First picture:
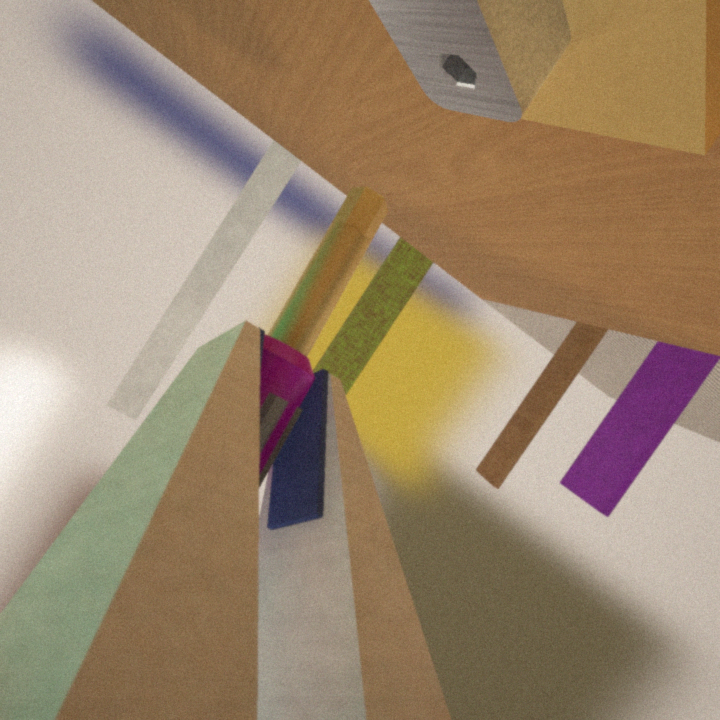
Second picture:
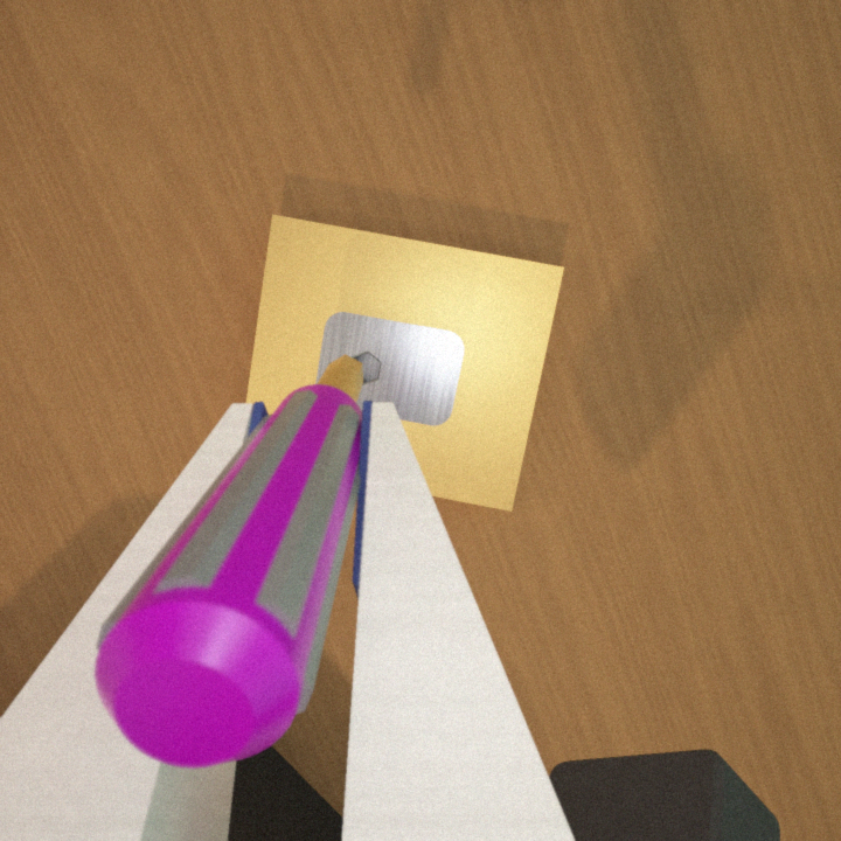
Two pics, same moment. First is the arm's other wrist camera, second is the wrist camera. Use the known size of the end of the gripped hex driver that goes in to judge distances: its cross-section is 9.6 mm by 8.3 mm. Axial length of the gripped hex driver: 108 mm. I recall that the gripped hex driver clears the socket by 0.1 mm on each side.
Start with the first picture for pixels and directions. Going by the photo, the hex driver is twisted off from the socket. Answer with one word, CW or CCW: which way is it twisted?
CCW
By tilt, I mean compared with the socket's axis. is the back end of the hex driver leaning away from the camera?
no
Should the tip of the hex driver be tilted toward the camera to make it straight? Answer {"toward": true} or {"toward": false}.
{"toward": true}
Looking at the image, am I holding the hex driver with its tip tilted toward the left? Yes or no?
Yes
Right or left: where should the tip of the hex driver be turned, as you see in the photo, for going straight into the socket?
right
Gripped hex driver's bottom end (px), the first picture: [371, 197]
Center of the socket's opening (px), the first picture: [457, 71]
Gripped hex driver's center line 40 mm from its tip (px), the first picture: [283, 352]
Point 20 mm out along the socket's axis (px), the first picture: [406, 148]
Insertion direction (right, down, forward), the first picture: [0.55, -0.83, -0.05]
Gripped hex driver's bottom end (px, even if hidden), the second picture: [346, 372]
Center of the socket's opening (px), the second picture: [364, 368]
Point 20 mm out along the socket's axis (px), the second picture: [353, 371]
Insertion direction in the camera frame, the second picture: [0.06, -0.14, 0.99]
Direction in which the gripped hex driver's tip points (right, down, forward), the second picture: [0.00, -0.33, 0.94]
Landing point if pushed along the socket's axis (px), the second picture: [366, 366]
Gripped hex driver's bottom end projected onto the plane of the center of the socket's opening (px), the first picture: [454, 69]
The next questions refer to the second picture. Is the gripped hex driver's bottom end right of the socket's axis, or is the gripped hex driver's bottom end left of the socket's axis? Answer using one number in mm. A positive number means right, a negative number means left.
0.4
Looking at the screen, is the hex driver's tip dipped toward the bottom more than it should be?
No
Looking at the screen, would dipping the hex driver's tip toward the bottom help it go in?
Yes
